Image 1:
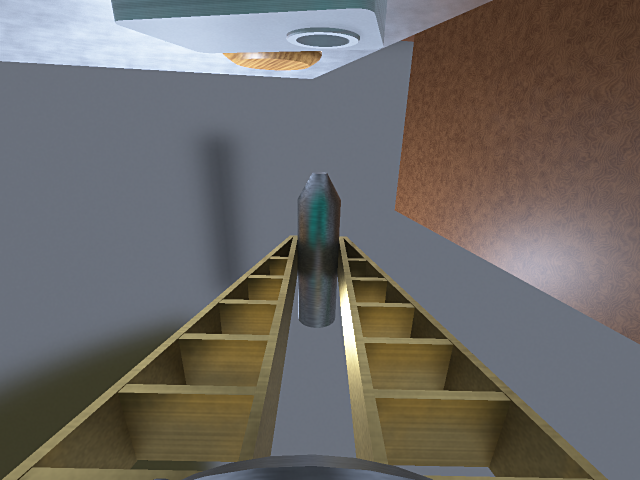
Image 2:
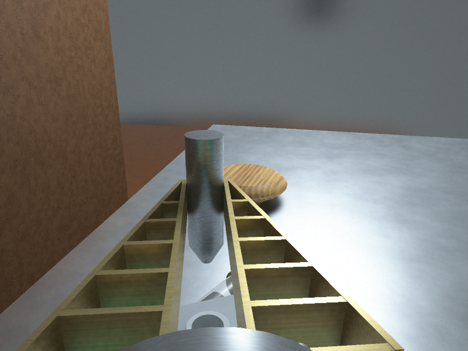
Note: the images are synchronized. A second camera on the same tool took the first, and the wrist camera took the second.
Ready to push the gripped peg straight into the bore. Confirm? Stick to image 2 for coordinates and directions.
Yes. It's lined up and straight, so slide it straight in.
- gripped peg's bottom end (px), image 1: (319,172)
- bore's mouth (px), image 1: (322,41)
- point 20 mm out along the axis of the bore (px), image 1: (321,104)
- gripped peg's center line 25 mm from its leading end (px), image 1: (318,232)
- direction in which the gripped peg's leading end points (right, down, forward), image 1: [0.02, -0.93, -0.37]
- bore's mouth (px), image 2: (207,326)
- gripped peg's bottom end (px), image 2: (206,260)
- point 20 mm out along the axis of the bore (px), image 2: (207,298)
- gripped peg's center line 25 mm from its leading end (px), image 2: (205,217)
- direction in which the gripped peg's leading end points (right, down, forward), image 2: [-0.01, 0.93, 0.36]
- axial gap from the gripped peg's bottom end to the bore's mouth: 44.7 mm
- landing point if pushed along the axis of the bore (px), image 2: (207,326)
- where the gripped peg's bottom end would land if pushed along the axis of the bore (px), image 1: (322,41)

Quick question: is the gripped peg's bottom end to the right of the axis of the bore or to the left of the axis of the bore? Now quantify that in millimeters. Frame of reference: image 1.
0.0 mm
